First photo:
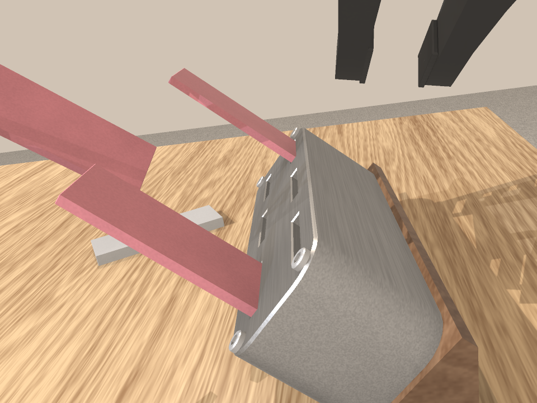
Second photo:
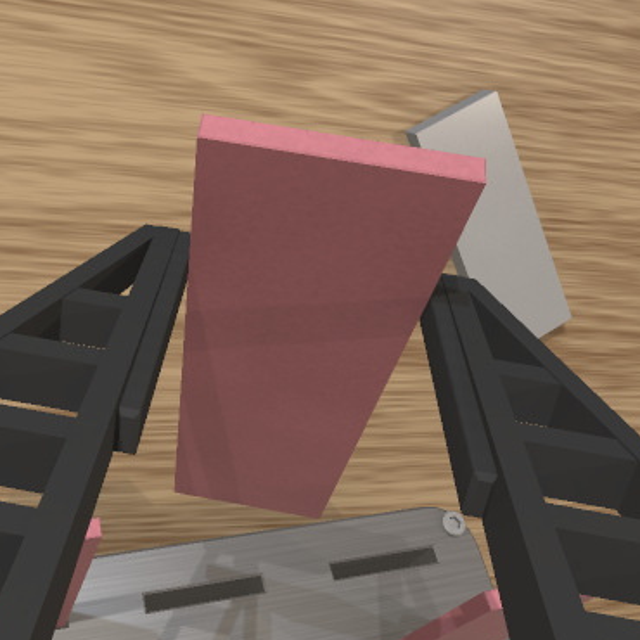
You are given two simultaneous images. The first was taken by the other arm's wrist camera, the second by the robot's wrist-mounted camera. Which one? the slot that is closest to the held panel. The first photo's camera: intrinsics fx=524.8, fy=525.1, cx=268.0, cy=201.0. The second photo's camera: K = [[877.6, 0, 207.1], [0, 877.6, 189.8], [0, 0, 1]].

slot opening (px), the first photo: (262, 227)
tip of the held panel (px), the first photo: (146, 172)
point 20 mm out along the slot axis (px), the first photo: (217, 199)
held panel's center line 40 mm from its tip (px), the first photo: (37, 117)
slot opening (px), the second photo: (205, 592)
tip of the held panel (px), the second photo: (247, 497)
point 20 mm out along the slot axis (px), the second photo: (227, 567)
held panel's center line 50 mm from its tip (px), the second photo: (279, 378)
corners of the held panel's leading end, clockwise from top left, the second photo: (176, 476), (320, 502), (319, 519), (173, 492)
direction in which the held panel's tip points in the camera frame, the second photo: [-0.05, 0.61, 0.79]
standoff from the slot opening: 47.0 mm
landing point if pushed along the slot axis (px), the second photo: (193, 570)
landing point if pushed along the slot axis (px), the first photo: (255, 239)

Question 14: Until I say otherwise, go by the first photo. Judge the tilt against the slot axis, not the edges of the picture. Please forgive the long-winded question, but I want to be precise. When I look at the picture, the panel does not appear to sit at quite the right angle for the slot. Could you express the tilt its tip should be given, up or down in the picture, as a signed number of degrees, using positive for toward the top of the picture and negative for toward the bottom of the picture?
-4°

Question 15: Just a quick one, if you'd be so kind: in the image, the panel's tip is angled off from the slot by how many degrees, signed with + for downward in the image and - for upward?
-4°

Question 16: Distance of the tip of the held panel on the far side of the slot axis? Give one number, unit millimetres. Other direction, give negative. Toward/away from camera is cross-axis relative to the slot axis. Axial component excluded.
0.4

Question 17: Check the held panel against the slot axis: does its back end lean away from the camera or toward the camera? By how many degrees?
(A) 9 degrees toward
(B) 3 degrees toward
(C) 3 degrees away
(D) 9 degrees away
A

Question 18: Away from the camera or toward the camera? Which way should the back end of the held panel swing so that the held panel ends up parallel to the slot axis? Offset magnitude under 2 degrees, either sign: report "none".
away

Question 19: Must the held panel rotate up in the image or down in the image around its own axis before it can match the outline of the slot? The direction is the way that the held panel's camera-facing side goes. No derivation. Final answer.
up
